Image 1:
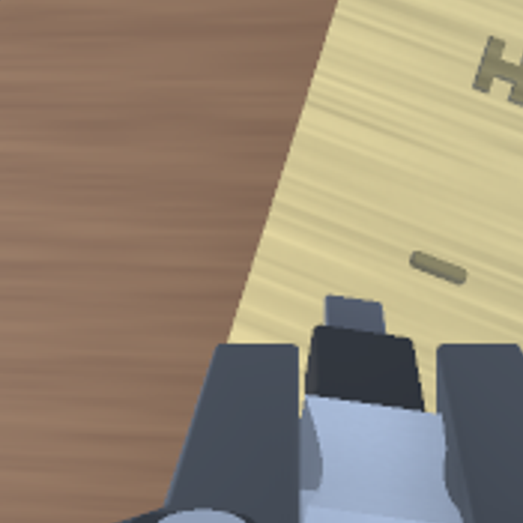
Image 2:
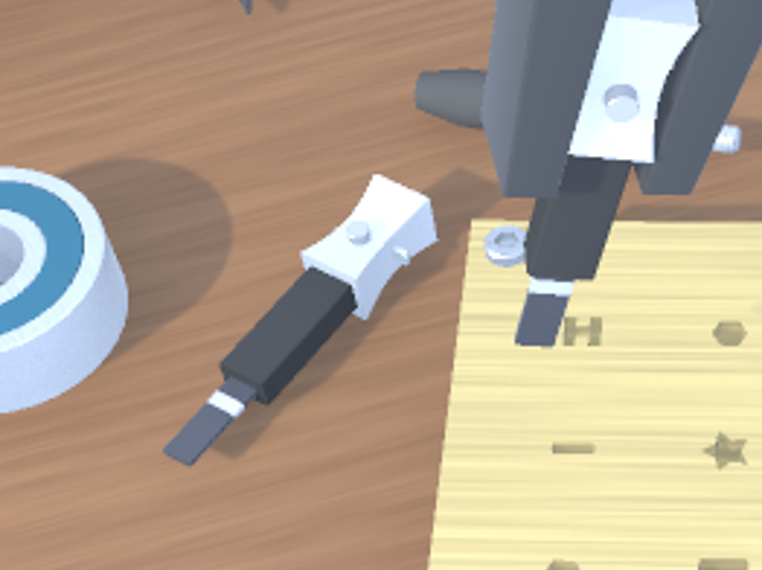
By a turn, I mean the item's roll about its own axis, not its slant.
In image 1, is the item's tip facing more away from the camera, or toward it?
Away
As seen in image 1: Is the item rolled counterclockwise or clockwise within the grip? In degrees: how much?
9° clockwise
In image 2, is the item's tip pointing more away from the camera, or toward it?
Away
